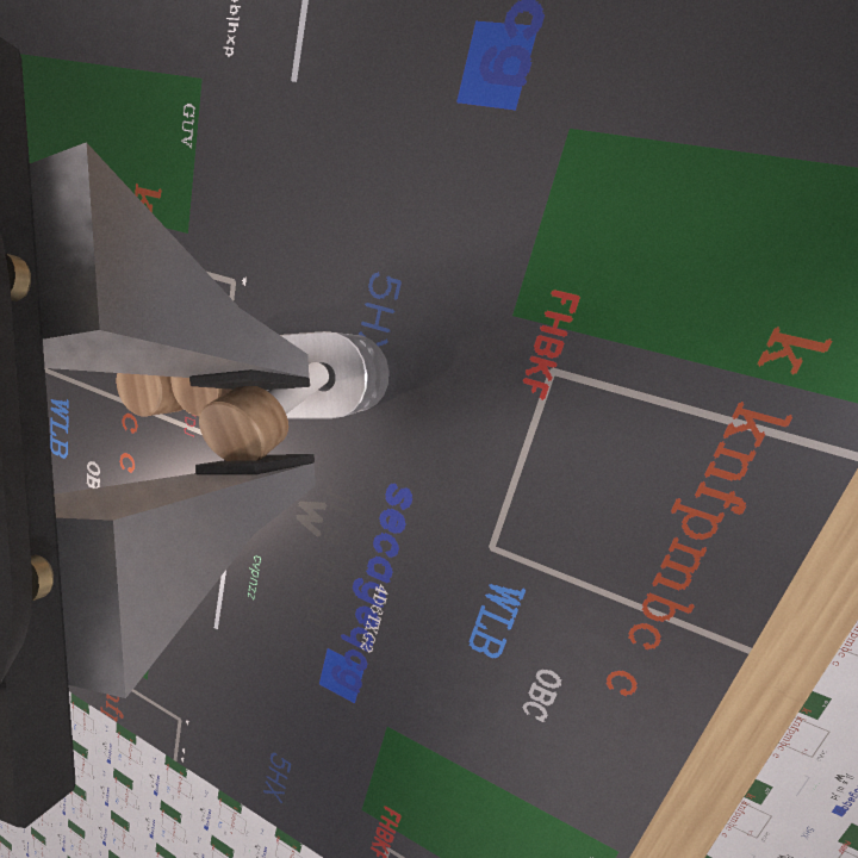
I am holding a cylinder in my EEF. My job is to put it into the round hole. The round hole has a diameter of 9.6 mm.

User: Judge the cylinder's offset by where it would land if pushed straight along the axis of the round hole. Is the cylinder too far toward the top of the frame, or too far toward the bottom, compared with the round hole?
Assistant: Too far toward the top

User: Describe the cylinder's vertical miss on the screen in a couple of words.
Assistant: Too far up

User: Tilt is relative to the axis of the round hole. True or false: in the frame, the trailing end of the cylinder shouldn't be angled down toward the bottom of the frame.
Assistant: True

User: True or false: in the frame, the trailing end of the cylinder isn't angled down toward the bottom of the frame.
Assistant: False

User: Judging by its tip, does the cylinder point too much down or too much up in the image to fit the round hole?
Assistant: up
